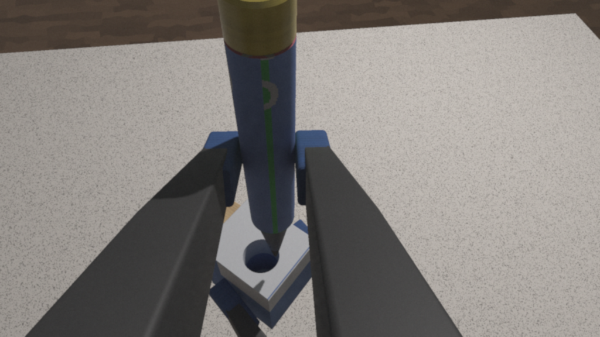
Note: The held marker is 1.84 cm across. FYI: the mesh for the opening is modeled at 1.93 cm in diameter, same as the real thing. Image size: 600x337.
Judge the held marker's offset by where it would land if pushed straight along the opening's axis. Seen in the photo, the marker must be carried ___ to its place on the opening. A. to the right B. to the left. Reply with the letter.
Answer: B
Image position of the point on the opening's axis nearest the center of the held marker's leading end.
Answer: (259, 246)
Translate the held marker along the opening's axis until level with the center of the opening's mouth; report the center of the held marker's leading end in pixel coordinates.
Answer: (276, 264)
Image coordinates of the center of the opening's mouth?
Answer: (261, 255)
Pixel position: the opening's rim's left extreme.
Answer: (242, 258)
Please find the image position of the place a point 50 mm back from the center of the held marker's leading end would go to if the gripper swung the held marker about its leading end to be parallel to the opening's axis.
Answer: (271, 201)
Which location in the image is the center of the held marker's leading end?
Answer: (275, 254)
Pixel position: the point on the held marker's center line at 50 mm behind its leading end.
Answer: (271, 201)
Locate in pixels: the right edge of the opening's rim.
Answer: (279, 253)
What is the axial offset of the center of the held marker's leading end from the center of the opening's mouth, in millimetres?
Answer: 11.5 mm
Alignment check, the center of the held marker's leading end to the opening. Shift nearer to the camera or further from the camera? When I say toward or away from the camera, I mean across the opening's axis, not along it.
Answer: Further
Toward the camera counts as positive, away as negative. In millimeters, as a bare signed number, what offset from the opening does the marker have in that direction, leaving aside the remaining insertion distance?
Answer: 5.8
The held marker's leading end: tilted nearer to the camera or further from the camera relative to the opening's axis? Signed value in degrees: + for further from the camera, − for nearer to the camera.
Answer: 0.0
